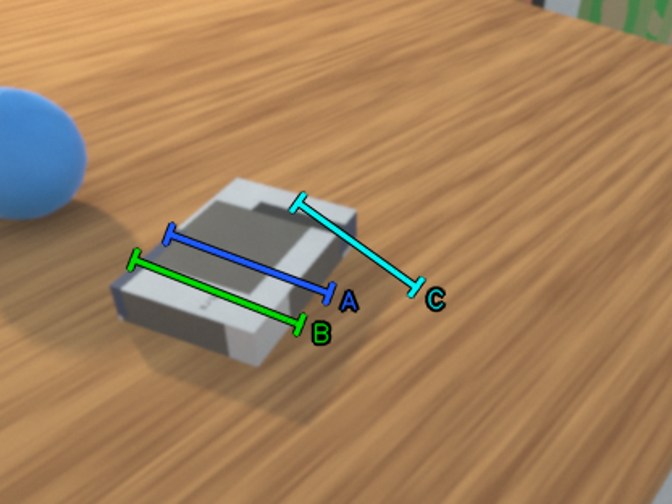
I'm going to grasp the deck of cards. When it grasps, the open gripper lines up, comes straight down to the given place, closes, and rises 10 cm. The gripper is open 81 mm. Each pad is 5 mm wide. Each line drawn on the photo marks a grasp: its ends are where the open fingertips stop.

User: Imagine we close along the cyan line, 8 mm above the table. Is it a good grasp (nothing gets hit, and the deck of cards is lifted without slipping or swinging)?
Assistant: No
